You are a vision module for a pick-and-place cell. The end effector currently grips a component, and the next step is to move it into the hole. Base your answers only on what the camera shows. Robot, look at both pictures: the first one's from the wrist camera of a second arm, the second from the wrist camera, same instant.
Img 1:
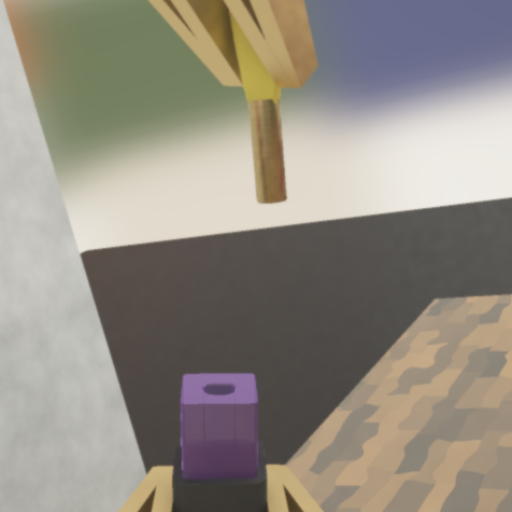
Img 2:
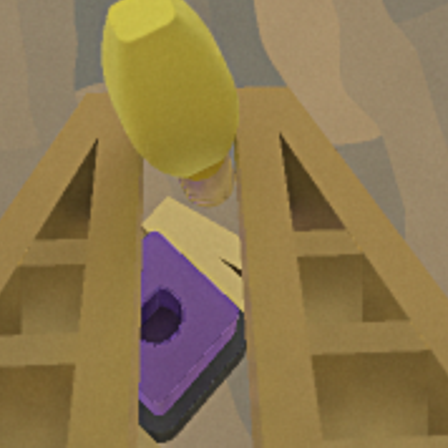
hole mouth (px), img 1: (219,387)
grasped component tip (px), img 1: (271,201)
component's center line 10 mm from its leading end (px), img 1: (266,129)
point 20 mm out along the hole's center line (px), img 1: (218,258)
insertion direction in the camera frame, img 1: [0.00, 0.96, 0.29]
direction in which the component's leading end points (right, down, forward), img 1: [0.09, 0.96, 0.27]
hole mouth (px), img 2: (156,315)
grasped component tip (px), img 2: (208,180)
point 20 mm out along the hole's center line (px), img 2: (153,279)
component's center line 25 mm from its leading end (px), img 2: (185,123)
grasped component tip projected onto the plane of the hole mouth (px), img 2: (204,243)
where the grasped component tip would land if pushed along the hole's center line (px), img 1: (269,384)
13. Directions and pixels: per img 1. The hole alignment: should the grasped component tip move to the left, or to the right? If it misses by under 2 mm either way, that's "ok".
left
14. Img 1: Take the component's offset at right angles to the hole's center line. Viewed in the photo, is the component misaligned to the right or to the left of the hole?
Right
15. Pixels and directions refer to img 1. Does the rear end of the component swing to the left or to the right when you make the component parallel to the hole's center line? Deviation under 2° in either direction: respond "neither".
right
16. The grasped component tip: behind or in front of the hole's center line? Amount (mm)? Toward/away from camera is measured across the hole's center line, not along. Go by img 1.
1.3 mm behind
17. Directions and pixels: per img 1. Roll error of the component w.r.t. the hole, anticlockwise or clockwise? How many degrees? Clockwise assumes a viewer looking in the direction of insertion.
22° clockwise
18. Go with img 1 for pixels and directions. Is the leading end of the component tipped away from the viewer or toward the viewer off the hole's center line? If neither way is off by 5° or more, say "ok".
ok
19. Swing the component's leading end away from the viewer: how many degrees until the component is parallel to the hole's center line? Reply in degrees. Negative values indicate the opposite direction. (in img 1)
1
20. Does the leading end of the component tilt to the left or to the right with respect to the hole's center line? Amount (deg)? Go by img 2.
4° right
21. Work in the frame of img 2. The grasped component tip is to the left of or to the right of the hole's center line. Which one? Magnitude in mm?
4.3 mm right
